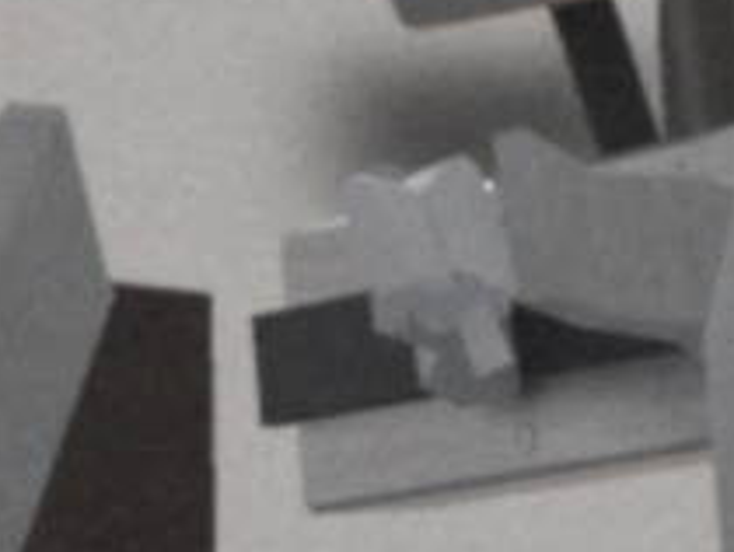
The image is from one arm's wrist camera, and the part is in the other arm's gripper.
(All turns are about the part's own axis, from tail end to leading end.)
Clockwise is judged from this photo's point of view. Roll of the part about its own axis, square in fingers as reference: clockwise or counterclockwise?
Counterclockwise

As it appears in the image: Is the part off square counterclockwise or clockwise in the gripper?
Counterclockwise

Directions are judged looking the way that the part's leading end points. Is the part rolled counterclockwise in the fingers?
No

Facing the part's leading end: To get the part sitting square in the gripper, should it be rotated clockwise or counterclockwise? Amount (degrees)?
13° clockwise
